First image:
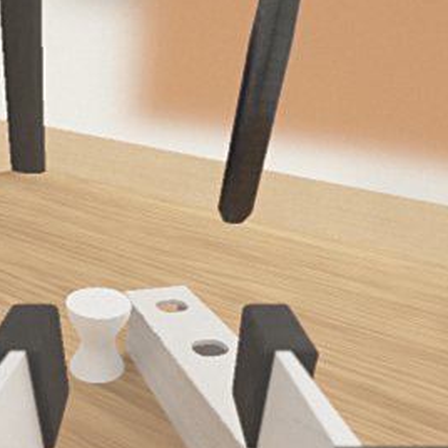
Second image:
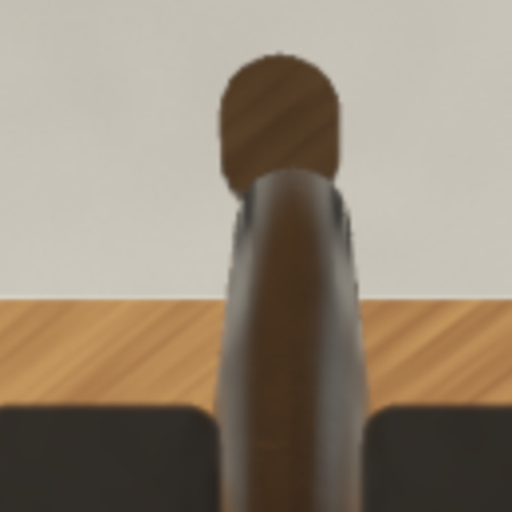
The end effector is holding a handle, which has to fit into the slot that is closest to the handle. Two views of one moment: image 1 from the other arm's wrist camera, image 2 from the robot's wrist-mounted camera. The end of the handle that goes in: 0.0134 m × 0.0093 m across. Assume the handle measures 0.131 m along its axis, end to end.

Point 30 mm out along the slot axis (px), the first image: (223, 284)
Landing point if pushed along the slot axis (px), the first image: (206, 346)
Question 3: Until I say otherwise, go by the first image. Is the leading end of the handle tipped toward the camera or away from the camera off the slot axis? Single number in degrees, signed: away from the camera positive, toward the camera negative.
0
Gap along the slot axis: 54.5 mm
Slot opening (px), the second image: (279, 137)
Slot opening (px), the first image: (209, 347)
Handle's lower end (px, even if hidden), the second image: (292, 241)
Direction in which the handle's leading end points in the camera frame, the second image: [0.00, -0.41, 0.91]
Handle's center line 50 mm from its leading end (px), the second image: (292, 429)
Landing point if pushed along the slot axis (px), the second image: (292, 126)
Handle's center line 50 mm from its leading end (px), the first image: (269, 49)
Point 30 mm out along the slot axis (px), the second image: (278, 195)
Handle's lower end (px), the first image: (232, 221)
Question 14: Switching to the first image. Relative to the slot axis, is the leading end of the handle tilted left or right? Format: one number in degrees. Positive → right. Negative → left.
0
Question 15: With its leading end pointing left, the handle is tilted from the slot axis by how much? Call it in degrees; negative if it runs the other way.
0
